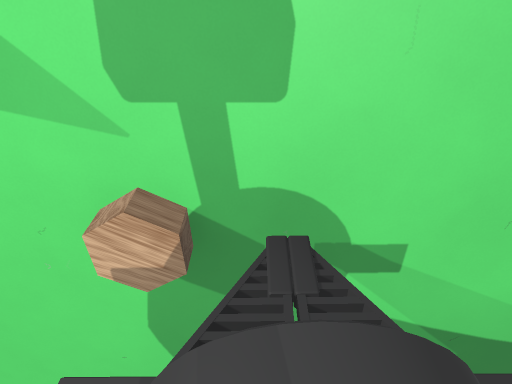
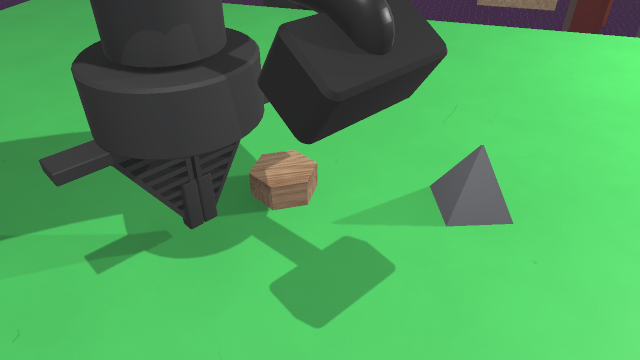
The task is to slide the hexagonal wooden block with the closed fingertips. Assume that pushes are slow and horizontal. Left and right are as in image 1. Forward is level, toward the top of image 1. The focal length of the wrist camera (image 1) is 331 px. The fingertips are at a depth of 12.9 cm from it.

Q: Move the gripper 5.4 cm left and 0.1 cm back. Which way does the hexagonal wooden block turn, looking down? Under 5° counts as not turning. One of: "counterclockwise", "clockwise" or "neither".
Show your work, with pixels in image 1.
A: The push goes from (287, 242) to (149, 245).
In image 1, it goes mostly left.
The center of mass is at (142, 241). Projected to the push's height, it's at (141, 245).
The push's line passes through the center of mass.
Pushing left, through the center of mass, slides it with almost no turn.
Answer: neither

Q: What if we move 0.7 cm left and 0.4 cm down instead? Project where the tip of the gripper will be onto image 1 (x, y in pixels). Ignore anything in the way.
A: (269, 236)

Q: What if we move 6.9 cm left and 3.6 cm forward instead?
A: (82, 158)

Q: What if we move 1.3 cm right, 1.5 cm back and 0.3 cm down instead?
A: (314, 265)
